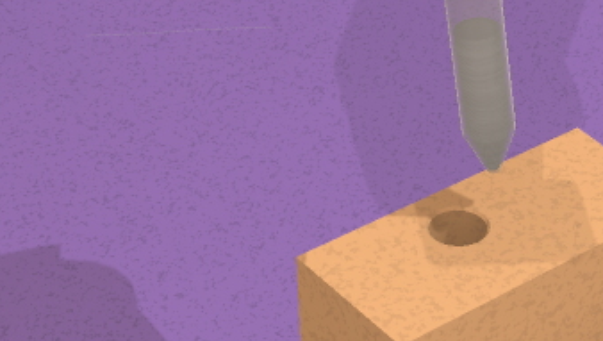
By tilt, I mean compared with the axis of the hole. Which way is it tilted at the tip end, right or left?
right
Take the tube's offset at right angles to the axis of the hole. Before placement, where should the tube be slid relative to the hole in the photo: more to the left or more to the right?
It should be slid more to the left.
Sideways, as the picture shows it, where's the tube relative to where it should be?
Too far right
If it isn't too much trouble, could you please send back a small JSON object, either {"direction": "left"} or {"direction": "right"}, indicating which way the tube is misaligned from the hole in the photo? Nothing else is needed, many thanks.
{"direction": "right"}
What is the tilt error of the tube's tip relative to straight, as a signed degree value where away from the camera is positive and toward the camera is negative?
-3.7°
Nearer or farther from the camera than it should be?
farther
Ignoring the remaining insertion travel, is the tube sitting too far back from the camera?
Yes.
